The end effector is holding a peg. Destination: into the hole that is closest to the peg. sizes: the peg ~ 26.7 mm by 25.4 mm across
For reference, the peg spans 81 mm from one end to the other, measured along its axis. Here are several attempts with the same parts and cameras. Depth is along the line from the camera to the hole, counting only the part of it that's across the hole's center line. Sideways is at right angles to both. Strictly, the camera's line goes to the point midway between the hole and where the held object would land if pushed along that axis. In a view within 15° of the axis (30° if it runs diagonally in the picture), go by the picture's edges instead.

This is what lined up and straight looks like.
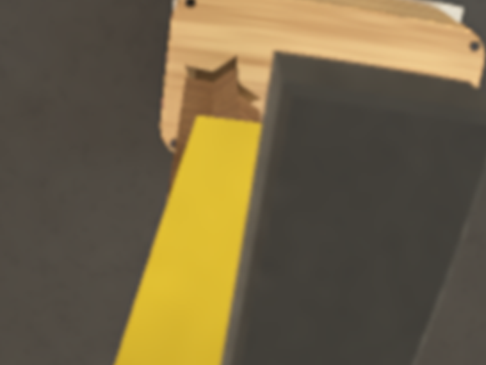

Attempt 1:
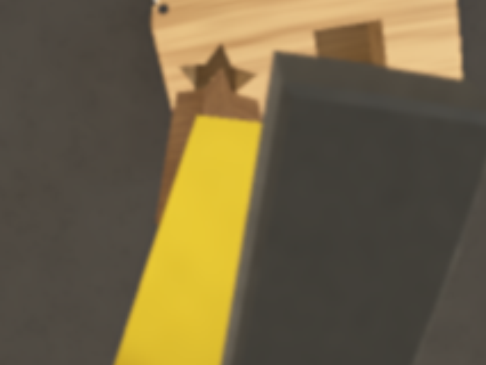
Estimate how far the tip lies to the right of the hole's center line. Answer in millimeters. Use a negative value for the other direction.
0.0
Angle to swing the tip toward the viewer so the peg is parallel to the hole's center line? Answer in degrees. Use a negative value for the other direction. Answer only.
0
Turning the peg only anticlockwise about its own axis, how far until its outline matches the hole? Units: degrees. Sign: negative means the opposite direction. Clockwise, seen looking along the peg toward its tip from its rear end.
0
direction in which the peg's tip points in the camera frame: [0.00, -0.49, 0.87]

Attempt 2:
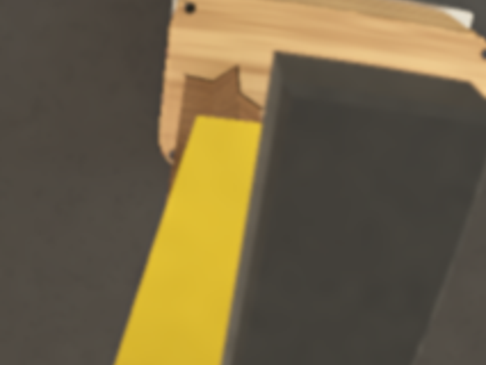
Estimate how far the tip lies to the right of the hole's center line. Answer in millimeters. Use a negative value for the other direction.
-0.3
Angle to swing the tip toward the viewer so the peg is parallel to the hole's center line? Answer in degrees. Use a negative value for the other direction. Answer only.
0
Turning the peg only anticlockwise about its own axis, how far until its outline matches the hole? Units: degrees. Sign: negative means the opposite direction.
0
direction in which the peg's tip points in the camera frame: [0.00, -0.49, 0.87]

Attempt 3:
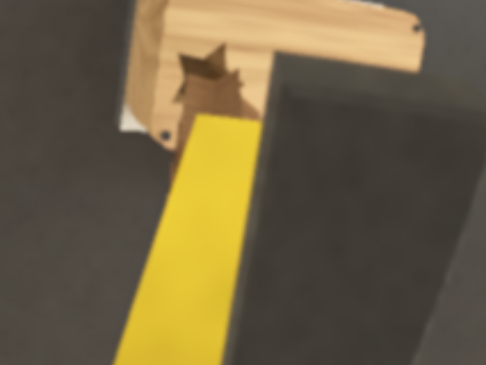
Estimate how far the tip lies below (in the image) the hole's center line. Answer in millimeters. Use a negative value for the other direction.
+5.0
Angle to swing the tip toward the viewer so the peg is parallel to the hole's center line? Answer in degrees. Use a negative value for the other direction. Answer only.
+15
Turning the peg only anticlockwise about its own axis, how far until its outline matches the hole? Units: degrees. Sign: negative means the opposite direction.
0
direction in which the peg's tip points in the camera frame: [0.00, -0.49, 0.87]

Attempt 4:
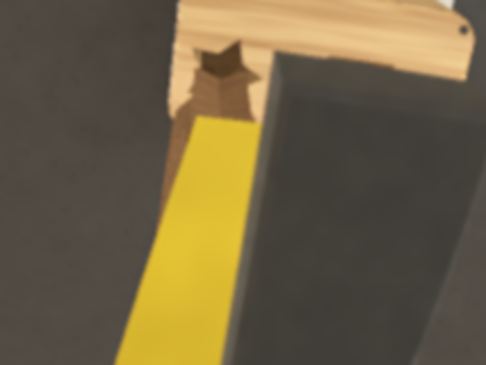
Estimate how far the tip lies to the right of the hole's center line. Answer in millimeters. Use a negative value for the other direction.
-2.1
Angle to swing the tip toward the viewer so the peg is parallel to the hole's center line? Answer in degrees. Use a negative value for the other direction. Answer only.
0
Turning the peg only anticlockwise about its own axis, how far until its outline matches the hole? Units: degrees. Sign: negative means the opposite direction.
+17
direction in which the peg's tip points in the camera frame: [0.00, -0.49, 0.87]

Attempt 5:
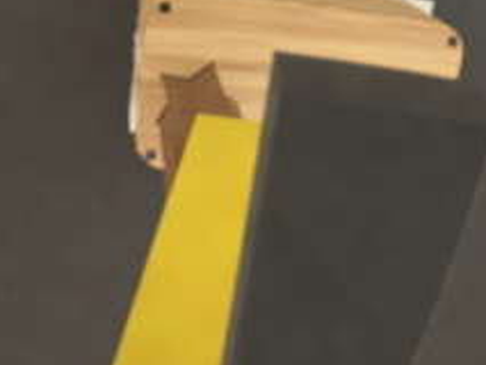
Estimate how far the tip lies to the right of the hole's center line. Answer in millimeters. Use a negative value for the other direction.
+0.4
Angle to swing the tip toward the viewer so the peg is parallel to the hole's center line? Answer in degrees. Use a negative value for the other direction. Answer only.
0
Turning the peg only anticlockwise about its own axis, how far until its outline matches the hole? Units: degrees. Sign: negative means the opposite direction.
0
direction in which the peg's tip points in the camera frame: [-0.12, -0.50, 0.86]

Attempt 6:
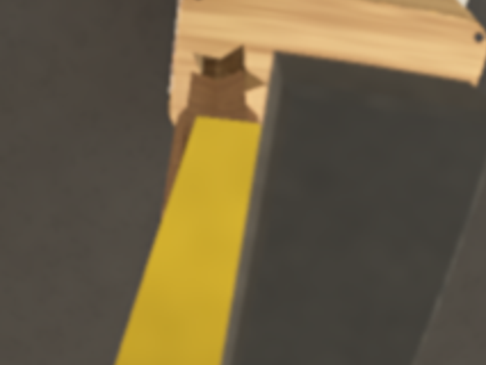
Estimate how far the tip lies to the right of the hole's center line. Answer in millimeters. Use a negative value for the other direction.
-2.3
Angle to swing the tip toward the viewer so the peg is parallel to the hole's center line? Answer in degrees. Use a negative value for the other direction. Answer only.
+9
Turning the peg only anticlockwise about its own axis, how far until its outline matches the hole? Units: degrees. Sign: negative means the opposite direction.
+10
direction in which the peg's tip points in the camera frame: [0.00, -0.49, 0.87]

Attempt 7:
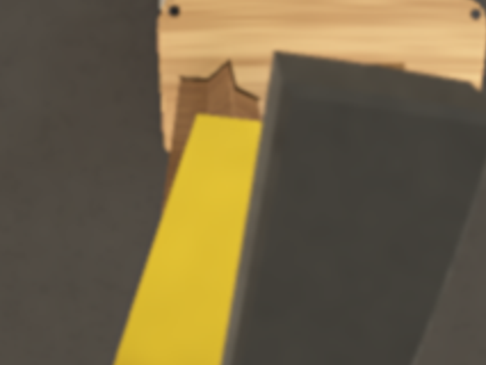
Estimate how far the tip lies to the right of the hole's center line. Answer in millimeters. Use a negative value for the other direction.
-0.4
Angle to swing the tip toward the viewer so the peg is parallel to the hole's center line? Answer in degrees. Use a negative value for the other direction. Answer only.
0
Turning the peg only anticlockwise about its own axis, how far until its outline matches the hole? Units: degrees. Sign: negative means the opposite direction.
0
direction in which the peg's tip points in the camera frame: [-0.01, -0.50, 0.86]
